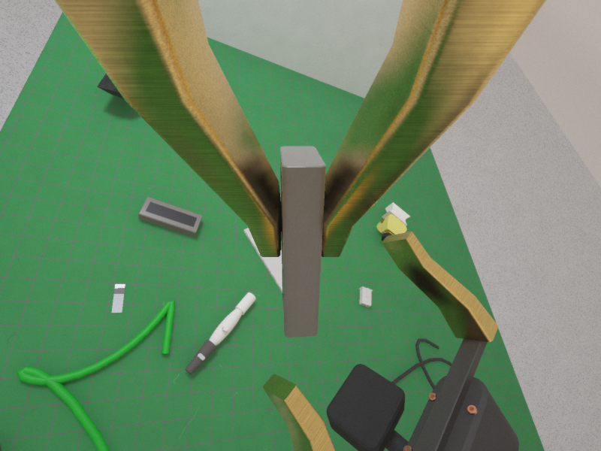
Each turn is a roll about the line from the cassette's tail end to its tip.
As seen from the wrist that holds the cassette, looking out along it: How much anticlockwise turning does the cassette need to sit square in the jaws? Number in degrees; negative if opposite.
-5
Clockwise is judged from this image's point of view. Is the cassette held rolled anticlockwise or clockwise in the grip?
Anticlockwise
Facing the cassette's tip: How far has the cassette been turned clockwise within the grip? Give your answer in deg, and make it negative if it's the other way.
5
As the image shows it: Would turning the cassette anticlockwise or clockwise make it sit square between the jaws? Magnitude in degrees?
Clockwise, 5°
